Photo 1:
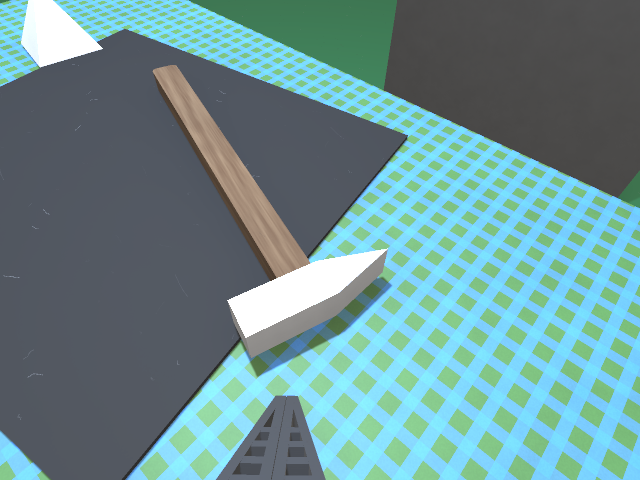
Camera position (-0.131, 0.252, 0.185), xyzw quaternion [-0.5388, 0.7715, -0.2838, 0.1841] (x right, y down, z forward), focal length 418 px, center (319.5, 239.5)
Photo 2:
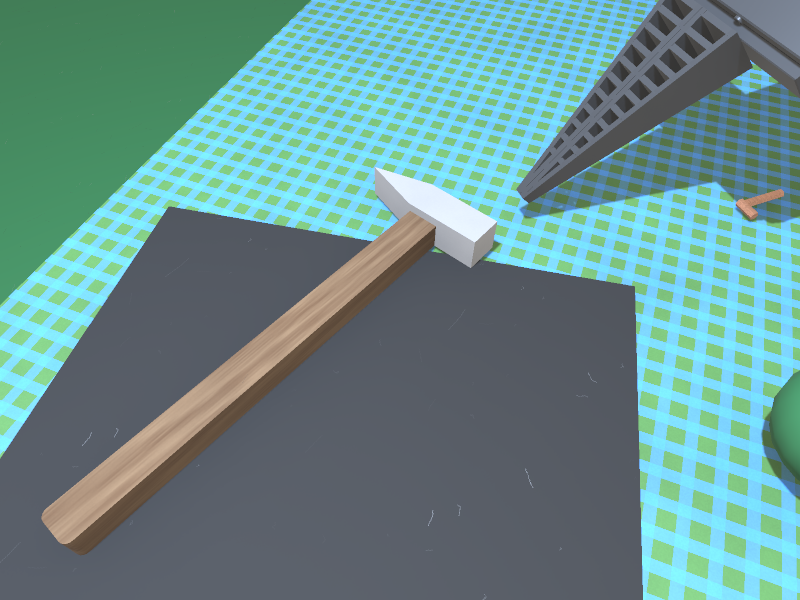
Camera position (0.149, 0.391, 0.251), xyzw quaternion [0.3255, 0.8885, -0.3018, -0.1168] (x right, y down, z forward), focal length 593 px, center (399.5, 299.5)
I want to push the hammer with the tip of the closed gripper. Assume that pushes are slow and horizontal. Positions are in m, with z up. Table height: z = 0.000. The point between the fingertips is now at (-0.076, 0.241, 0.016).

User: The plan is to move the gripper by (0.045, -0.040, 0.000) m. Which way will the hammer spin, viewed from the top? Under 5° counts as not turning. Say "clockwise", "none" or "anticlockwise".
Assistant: anticlockwise

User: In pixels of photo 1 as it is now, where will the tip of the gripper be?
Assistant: (338, 285)

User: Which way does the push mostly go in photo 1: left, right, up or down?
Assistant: up

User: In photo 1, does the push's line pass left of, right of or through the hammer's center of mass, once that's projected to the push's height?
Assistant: Right of it

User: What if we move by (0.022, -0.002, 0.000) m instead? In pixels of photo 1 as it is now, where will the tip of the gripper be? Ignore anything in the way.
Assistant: (276, 351)
